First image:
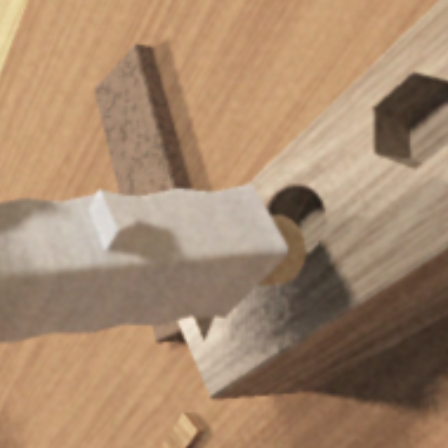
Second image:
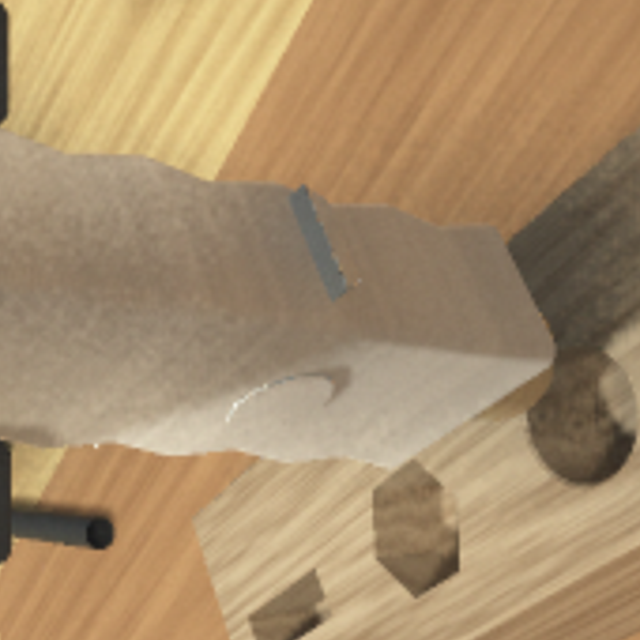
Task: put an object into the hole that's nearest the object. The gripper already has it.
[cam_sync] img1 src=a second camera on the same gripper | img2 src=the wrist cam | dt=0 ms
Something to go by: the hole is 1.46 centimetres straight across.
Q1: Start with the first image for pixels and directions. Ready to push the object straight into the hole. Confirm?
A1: No. Swing the object's rear end 6 degrees up in the image and 8 degrees closer to the camera, pivoting on its tip. Move the object 5.6 mm up in the image and 4.0 mm farther from the camera. Then guide it straight in.
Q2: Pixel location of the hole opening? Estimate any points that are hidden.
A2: [292, 221]
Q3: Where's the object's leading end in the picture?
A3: [280, 249]
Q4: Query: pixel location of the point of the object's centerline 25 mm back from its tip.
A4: [169, 259]
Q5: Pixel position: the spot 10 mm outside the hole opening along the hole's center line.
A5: [257, 219]
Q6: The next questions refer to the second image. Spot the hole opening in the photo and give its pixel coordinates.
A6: [577, 415]
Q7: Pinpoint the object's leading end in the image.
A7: [502, 357]
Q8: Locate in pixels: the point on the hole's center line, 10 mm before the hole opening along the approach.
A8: [506, 417]
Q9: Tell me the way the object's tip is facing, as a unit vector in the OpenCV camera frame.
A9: [0.83, 0.09, 0.55]
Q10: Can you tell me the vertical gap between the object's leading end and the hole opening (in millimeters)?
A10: 7.2
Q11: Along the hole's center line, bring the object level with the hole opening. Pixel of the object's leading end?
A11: [553, 357]
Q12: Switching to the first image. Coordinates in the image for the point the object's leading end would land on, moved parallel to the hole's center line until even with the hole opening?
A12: [306, 250]
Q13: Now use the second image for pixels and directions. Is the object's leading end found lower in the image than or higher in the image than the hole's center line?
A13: Higher
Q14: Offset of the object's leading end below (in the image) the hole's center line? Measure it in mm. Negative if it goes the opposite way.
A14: -6.3
